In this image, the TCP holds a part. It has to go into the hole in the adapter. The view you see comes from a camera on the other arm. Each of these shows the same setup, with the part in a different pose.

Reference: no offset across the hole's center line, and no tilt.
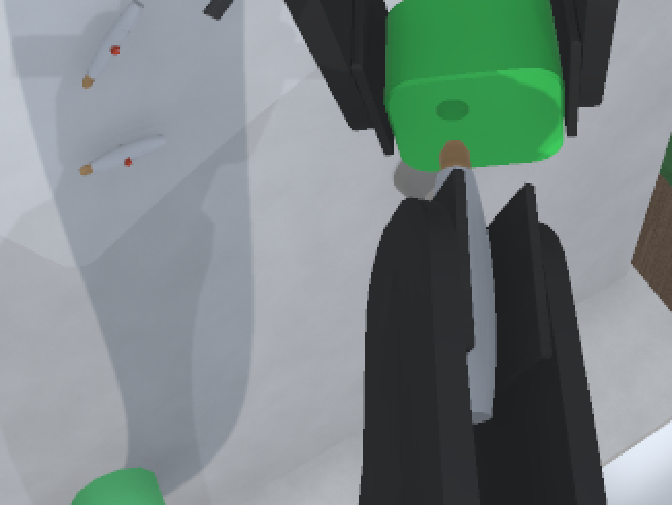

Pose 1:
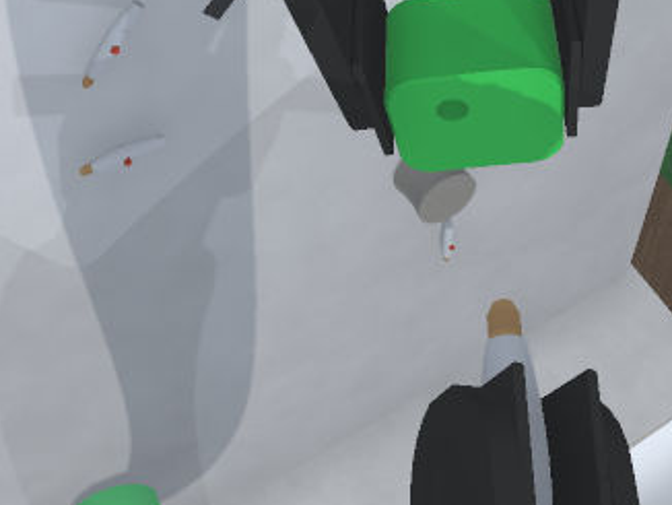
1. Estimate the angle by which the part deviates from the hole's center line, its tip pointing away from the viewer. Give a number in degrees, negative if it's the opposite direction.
0
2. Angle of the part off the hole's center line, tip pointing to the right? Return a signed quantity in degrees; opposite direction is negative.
0

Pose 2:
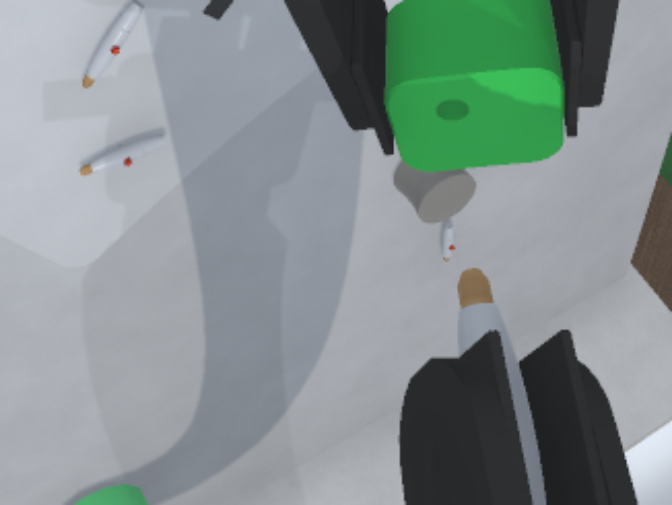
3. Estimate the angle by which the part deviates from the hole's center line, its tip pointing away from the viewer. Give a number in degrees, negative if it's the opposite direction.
-3
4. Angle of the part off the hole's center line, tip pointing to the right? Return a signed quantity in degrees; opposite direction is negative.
-6

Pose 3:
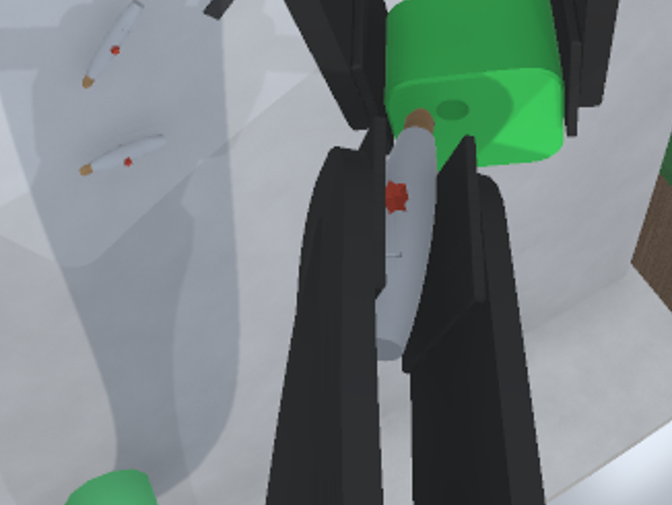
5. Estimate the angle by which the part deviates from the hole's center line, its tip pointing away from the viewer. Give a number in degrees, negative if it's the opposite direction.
+9
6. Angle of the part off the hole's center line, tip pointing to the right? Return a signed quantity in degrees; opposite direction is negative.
+8

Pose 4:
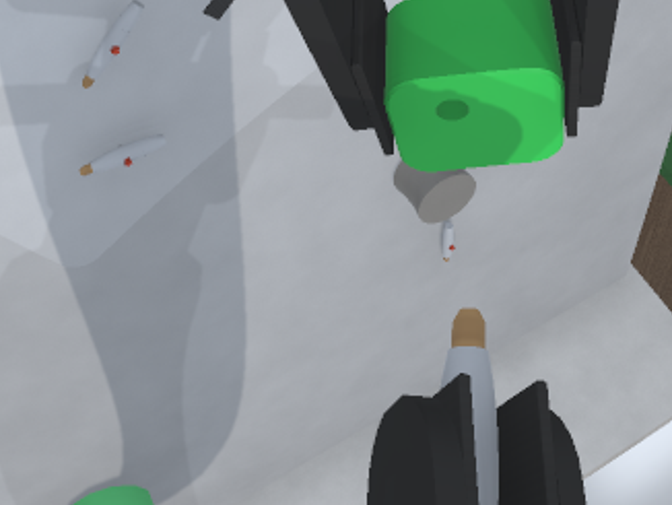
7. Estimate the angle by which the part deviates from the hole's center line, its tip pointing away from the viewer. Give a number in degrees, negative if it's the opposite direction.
-5
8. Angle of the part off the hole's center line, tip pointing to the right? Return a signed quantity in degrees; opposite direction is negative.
+5

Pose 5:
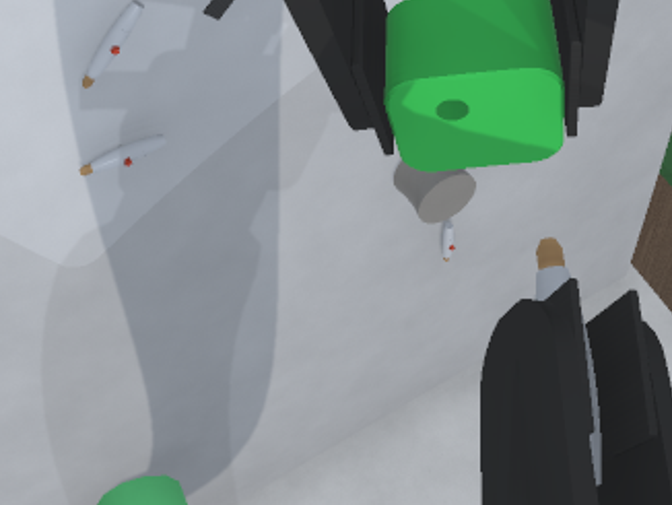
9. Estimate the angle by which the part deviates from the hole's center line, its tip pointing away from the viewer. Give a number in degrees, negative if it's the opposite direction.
-7
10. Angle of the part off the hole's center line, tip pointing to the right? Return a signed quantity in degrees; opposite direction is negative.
-2

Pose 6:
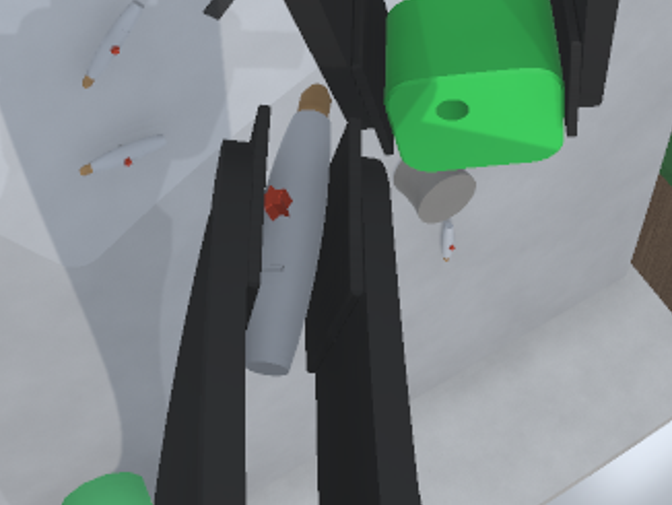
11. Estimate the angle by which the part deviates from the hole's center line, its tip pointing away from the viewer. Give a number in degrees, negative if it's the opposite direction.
-3
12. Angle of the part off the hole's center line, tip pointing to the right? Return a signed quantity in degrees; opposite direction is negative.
+6

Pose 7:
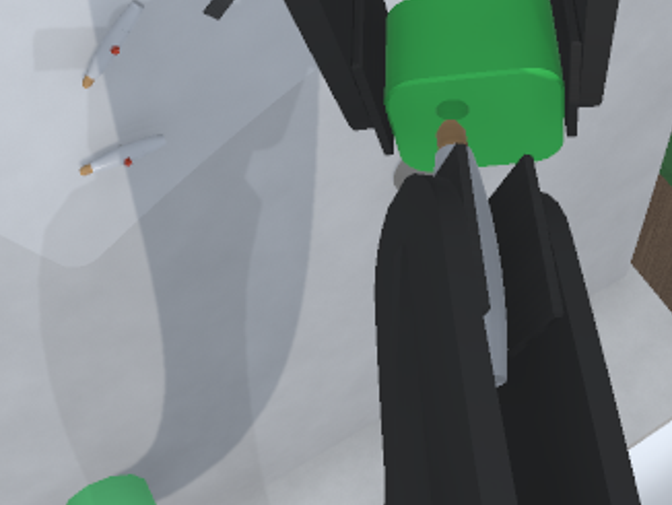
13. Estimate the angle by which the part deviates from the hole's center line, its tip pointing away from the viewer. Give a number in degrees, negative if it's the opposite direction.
0
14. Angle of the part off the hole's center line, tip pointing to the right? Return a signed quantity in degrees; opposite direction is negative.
-4
